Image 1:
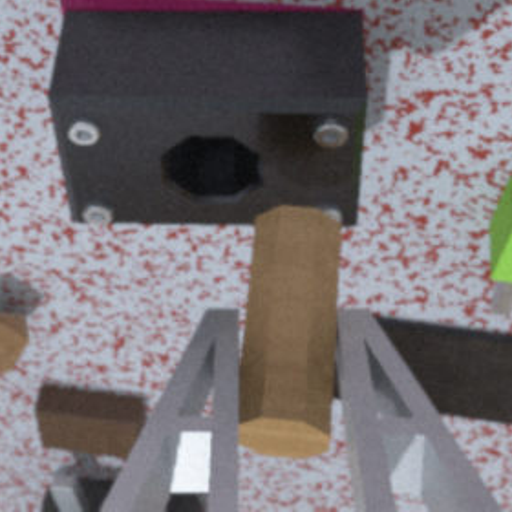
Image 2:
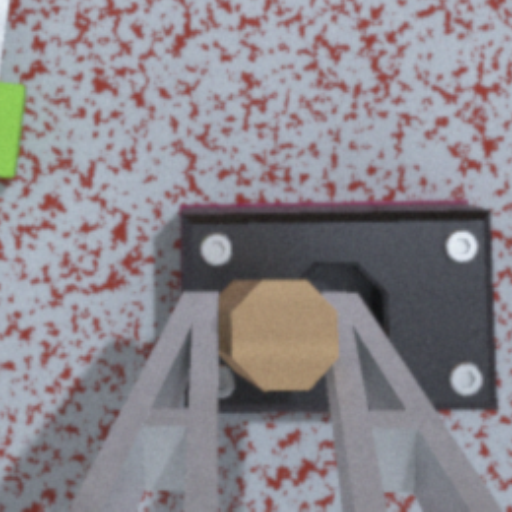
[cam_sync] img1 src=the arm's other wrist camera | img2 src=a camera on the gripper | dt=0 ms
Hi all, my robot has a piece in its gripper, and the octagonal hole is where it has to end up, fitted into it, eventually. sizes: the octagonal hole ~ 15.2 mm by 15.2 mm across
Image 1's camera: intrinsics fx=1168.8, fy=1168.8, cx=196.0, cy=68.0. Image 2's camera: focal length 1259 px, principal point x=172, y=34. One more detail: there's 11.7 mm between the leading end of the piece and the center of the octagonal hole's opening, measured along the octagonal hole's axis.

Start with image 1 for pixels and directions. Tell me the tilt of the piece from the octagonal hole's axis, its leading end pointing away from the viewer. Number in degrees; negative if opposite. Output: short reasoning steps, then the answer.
Leading end at x=298, y=230
30 mm back along its center line: x=283, y=414
If it were straight, that would be at x=299, y=404
The difference has a component of 11.9 px away from the viewer
At about 3.7 px/mm, that's 11.9 / 3.7 = 3.2 mm
Its back end leans asin(3.2 / 30) = 6° that way, so its leading end points toward the viewer
=> -6

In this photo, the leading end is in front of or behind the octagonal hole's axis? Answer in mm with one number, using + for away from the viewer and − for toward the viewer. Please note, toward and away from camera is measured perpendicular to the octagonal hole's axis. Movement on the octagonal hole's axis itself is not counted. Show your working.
Leading end at x=298, y=230, octagonal hole at x=212, y=170
Gap along the axis ≈ 11.7 mm
Pushed straight in, it lands at x=297, y=172
Its miss has a component of 0.5 px toward the viewer
Scale that way ≈ 4.01 px/mm
Offset = 0.5 / 4.01 = 0.1 mm
=> -0.1

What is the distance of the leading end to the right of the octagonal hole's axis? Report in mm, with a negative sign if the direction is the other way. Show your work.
Leading end at x=298, y=230, octagonal hole at x=212, y=170
Gap along the axis ≈ 11.7 mm
Pushed straight in, it lands at x=297, y=172
Its miss has a component of 85.3 px to the right
Scale that way ≈ 6.15 px/mm
Offset = 85.3 / 6.15 = 13.9 mm
=> +13.9
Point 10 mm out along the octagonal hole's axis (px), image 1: x=209, y=218
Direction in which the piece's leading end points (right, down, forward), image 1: [0.12, -0.77, 0.63]
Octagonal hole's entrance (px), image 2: x=336, y=315
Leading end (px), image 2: x=252, y=325
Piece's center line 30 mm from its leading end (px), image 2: x=281, y=333
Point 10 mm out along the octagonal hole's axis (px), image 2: x=344, y=324
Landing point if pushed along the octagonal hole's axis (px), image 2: x=249, y=314

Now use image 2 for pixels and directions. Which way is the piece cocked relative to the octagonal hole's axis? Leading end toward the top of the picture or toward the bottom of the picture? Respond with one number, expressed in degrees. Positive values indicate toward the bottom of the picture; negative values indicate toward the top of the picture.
+6

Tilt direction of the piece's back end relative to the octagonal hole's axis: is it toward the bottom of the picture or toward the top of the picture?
Up

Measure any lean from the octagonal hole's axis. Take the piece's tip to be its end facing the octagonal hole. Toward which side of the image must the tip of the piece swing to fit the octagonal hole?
Right

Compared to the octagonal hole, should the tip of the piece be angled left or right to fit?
Right.
